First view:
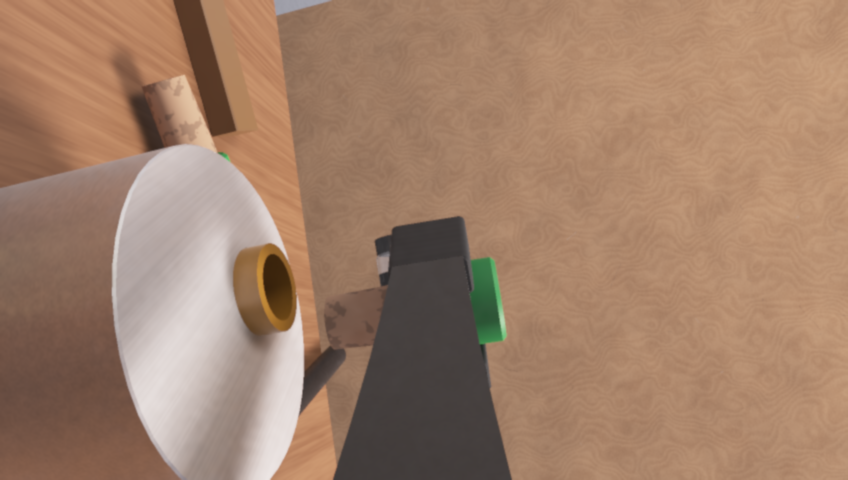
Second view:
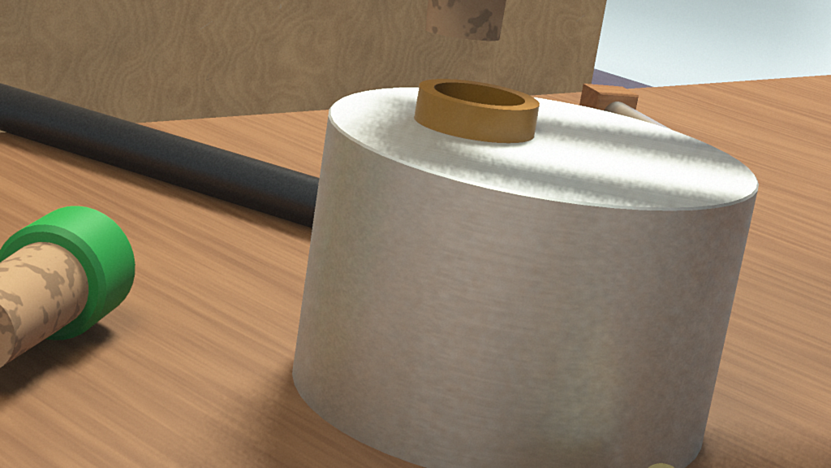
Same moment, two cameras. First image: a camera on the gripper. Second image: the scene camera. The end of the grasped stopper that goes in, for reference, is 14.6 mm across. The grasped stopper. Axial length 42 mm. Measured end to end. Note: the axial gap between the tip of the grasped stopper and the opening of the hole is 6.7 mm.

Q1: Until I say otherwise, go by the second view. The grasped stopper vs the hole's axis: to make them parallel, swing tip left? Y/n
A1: yes
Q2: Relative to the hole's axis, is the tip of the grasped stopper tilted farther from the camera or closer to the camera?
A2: closer
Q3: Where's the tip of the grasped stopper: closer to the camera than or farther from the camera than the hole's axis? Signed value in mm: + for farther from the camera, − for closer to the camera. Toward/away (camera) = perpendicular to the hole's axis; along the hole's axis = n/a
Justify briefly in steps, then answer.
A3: The second view: tip at (462, 34), hole at (479, 93)
The first view: tip at (332, 322), hole at (278, 287)
Let g be the gap along the axis, d the offset away from the second view's camera, and s the offset to the right in the second view
s ≈ -4.6 mm
In the second view it looks 9.8 mm out along the axis: 0.98 g + 0.2 d = 9.8
In the first view it looks 11.2 mm across the axis (down is positive): 0.85 d + 0.53 s = 11.2
Solving: g = 6.7 mm, d = 16.0 mm
=> 16.0
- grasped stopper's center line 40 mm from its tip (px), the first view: (492, 299)
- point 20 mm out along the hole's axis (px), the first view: (361, 270)
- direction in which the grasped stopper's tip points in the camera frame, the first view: [-0.98, 0.16, 0.10]
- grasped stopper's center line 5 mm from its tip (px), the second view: (466, 6)
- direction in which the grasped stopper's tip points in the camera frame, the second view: [-0.13, 0.97, 0.22]
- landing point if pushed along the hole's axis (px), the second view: (456, 71)
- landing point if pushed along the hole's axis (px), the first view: (306, 327)
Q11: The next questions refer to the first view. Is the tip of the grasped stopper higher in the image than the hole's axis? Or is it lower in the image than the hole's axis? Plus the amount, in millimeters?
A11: lower, 10.7 mm
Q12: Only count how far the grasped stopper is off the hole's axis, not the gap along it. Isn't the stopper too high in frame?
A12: No
